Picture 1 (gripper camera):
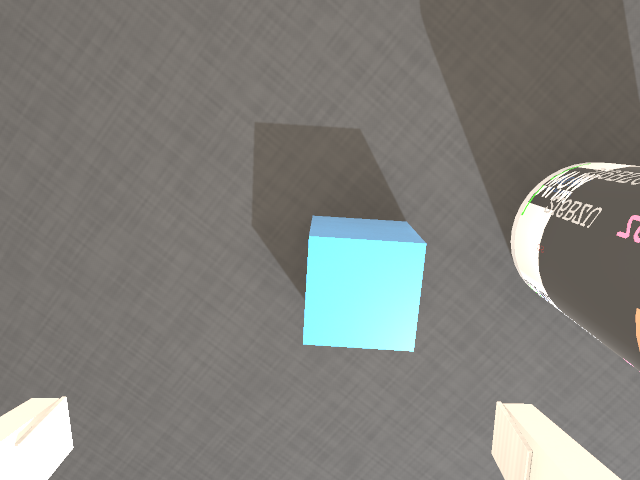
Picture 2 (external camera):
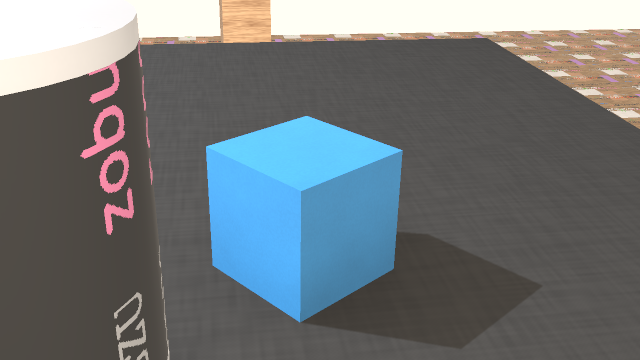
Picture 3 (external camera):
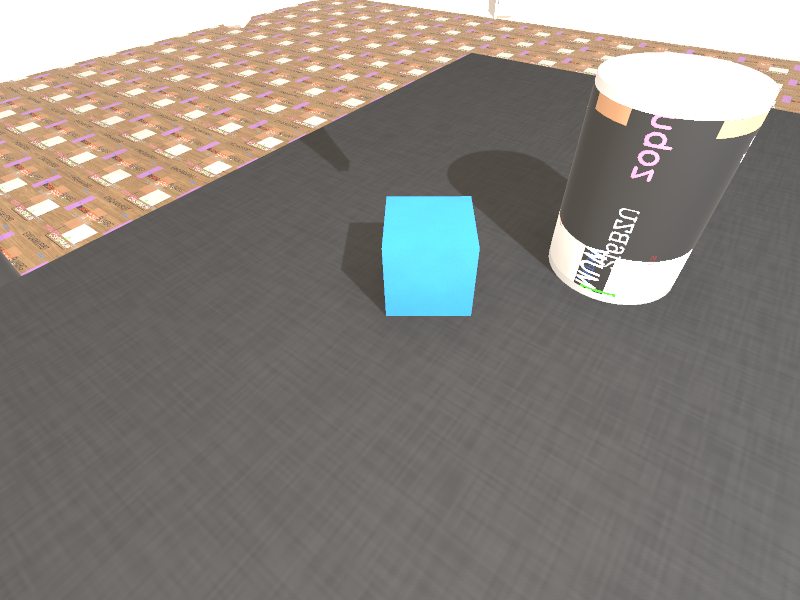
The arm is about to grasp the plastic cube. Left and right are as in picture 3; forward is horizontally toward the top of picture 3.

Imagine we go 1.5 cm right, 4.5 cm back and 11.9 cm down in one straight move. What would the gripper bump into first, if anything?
Nothing
